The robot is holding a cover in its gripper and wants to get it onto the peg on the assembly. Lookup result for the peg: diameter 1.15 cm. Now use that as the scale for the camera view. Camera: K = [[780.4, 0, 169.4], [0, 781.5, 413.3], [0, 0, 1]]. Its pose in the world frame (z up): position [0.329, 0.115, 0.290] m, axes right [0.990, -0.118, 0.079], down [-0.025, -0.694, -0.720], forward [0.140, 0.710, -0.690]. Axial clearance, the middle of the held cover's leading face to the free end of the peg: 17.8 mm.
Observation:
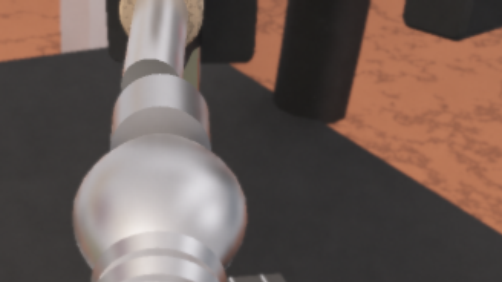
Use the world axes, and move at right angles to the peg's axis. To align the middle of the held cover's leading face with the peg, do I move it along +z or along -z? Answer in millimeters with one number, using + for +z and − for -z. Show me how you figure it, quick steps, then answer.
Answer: Move right ≈ -2.4 mm, along [0.99, -0.15, -0.05]
Move farther from the camera ≈ 5.4 mm, along [-0.02, 0.19, -0.98]
z: -2.4 × -0.05 + 5.4 × -0.98 = -5.2 mm
Final answer: -5.2
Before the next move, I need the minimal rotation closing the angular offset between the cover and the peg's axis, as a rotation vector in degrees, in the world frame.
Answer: [4, 0, -3]
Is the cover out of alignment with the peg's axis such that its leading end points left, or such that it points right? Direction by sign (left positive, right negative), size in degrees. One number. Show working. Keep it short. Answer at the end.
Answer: Leading end at [161, 119]
30 mm back along its center line: [159, 228]
If it were straight, that would be at [147, 238]
The difference has a component of 10.5 px right
At about 6.8 px/mm, that's 10.5 / 6.8 = 1.5 mm
Its back end leans asin(1.5 / 30) = 3° that way, so its leading end points left
Final answer: 3
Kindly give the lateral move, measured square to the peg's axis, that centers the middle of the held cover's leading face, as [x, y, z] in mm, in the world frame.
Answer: [-2.5, 1.4, -5.1]
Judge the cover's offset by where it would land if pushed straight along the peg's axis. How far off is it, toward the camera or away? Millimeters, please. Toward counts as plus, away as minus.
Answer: +5.4 mm
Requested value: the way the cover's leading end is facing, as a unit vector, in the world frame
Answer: [0.11, 0.99, 0.11]
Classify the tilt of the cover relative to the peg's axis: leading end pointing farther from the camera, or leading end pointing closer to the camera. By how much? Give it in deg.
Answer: farther, 4 degrees
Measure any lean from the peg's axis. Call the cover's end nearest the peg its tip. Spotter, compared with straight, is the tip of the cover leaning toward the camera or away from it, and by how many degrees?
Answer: Away from the camera, 4°
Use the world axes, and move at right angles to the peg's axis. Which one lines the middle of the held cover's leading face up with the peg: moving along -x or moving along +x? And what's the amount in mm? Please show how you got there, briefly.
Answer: Move right ≈ -2.4 mm, along [0.99, -0.15, -0.05]
Move farther from the camera ≈ 5.4 mm, along [-0.02, 0.19, -0.98]
x: -2.4 × 0.99 + 5.4 × -0.02 = -2.5 mm
Final answer: -x, 2.5 mm
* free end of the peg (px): [151, 87]
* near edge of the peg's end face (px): [154, 59]
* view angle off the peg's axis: 32 degrees
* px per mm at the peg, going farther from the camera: 4.9
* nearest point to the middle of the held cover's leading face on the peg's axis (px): [144, 144]
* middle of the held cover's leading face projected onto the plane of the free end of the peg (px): [167, 62]
